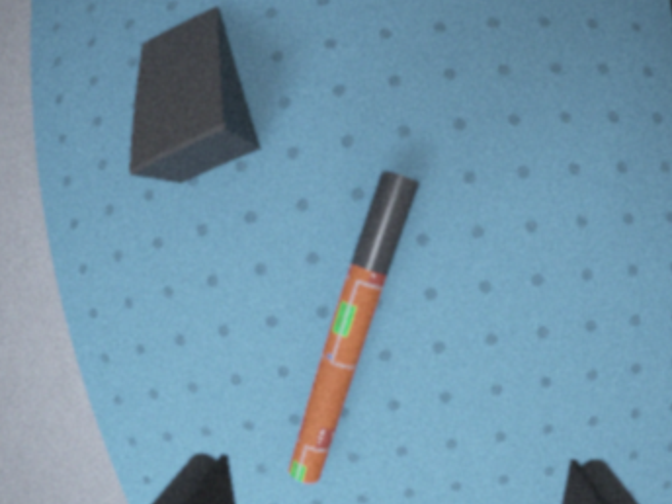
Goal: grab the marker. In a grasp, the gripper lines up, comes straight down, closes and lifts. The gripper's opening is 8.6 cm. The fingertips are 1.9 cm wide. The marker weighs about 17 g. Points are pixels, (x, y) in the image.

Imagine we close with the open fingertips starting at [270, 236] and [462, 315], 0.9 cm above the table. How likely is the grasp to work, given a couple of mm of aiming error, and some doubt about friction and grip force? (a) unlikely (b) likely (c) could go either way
b
